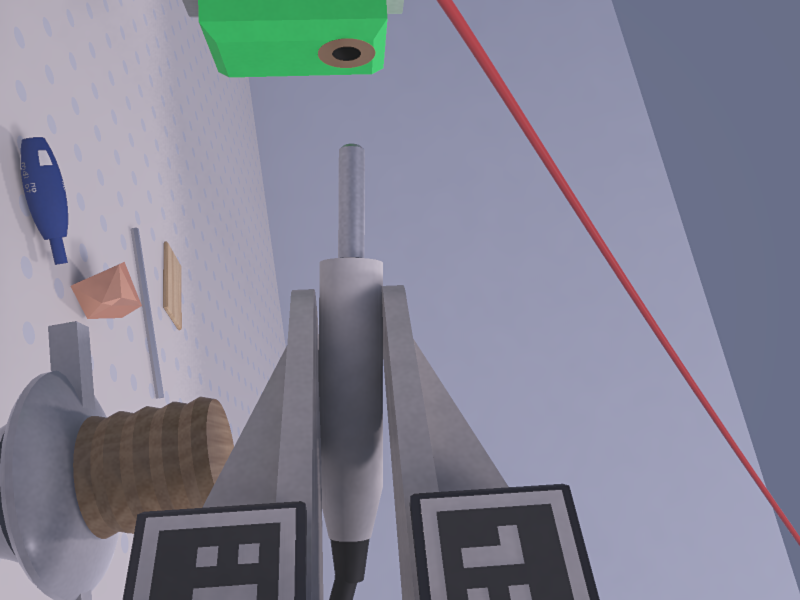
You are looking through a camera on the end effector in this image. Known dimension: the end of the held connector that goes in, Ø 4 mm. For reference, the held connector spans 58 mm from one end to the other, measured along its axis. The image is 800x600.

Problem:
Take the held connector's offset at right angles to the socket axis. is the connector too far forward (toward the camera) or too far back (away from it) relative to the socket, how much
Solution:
too far forward, 2.8 mm
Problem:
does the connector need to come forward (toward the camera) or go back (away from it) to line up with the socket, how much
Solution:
back, 2.8 mm
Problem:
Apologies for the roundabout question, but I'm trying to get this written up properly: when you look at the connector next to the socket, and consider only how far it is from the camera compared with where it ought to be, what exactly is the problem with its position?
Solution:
It's too close to the camera
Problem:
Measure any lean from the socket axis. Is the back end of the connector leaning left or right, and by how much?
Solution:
Left, 3°
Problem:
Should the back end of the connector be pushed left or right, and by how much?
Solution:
Right, 3°
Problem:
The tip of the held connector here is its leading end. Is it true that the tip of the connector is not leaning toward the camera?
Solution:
No
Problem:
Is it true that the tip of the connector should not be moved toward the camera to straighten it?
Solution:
Yes
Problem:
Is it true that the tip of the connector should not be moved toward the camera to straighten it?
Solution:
Yes
